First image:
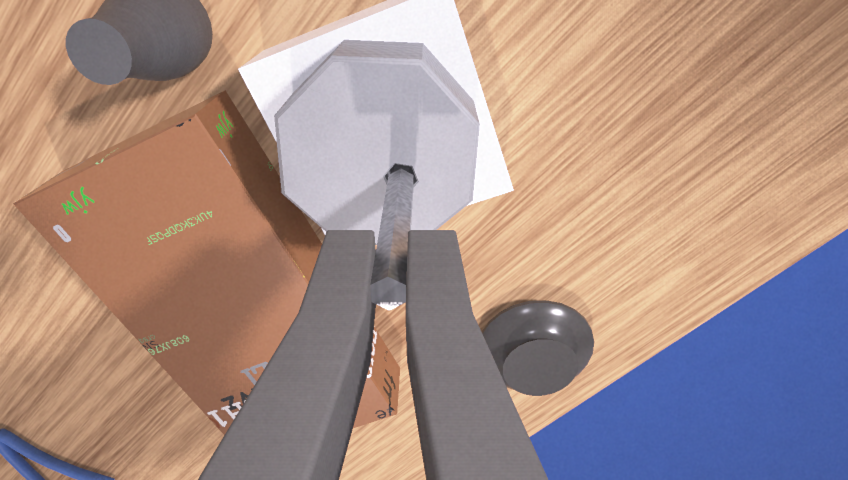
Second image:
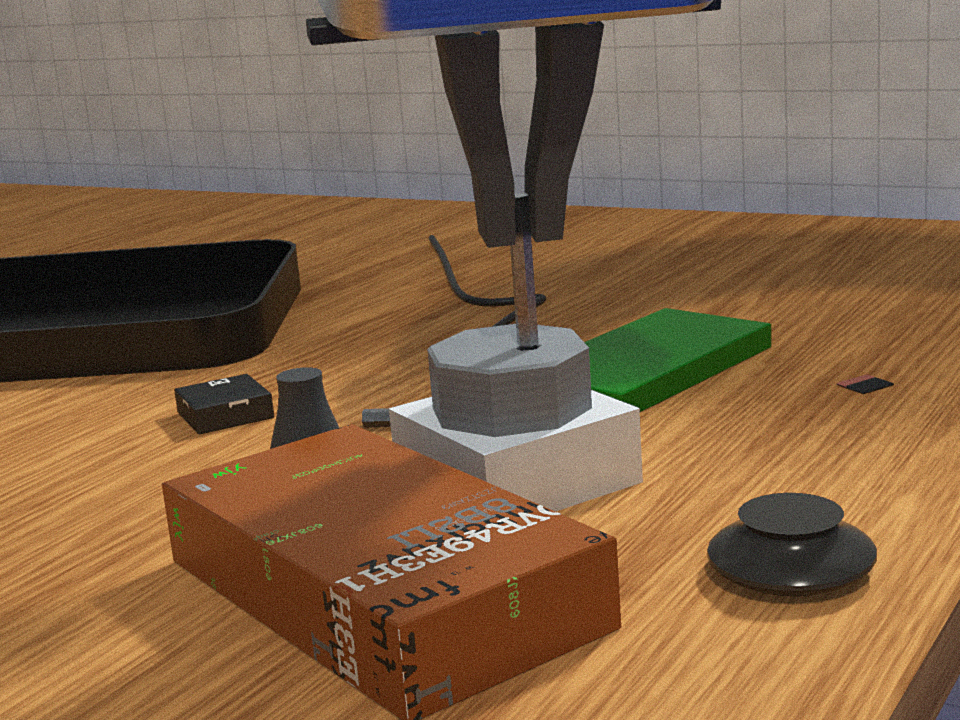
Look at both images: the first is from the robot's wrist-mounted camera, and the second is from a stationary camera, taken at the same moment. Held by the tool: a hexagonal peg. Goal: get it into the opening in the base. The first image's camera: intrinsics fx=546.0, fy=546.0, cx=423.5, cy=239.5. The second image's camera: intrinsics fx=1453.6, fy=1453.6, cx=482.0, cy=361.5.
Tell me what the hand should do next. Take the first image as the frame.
Roll the hexagonal peg 20 degrees counterclockwise, as seen from its rear end. Then push it straight in.
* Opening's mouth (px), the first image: (400, 178)
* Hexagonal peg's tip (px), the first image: (401, 181)
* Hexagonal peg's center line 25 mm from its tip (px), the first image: (396, 224)
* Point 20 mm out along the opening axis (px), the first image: (397, 211)
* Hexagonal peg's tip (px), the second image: (528, 343)
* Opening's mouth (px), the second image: (527, 346)
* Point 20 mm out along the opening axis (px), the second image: (523, 291)
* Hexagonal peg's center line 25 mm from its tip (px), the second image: (523, 274)
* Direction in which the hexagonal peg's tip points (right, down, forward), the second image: [0.08, 0.95, 0.30]
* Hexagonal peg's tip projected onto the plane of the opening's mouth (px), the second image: (528, 346)
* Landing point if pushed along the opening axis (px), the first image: (401, 179)
